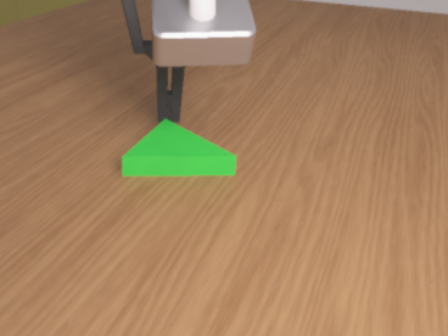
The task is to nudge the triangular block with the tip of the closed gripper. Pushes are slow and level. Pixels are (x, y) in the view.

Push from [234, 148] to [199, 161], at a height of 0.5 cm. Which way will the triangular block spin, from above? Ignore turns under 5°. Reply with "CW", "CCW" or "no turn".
CW
